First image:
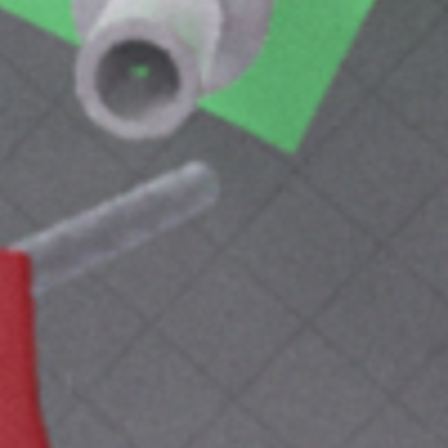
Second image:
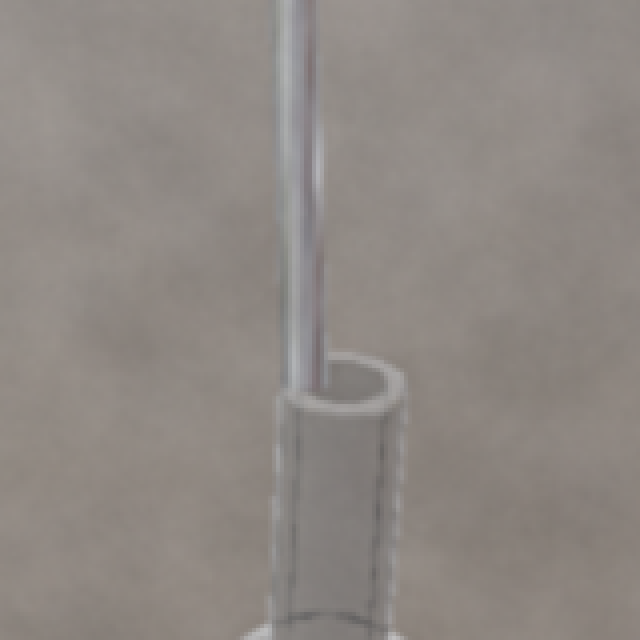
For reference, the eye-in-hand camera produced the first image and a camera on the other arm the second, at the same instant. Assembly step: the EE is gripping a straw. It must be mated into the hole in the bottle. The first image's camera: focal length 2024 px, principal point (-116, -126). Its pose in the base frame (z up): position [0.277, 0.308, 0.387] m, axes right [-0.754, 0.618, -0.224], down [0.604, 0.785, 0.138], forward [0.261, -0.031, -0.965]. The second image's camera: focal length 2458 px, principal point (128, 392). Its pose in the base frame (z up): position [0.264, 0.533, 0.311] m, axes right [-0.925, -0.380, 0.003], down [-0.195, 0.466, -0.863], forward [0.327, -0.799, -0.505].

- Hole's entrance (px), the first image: (137, 80)
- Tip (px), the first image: (198, 185)
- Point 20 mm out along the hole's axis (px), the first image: (114, 133)
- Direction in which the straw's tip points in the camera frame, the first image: [0.48, -0.03, 0.88]
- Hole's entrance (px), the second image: (343, 381)
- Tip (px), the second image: (305, 385)
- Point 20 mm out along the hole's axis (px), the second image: (353, 196)
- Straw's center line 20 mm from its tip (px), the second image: (298, 172)
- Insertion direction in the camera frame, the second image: [0.00, 0.86, 0.51]
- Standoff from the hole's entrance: 5.3 mm
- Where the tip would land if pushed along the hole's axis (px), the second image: (303, 434)
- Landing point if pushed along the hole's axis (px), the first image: (202, 170)
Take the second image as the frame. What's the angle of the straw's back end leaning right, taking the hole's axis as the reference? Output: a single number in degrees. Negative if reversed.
-4
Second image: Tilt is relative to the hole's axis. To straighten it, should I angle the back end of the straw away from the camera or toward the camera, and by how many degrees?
Toward the camera, 16 degrees
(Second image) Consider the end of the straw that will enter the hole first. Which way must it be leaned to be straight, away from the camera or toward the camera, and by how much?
Away from the camera, 16°
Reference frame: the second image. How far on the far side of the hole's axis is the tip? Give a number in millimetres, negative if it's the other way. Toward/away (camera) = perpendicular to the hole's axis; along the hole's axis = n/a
-10.3
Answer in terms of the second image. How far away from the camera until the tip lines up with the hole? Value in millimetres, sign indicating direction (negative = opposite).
10.3
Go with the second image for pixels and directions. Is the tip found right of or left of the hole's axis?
Left
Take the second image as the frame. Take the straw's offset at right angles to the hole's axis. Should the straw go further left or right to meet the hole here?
right
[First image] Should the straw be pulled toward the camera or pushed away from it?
pulled
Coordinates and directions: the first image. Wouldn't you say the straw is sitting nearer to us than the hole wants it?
No
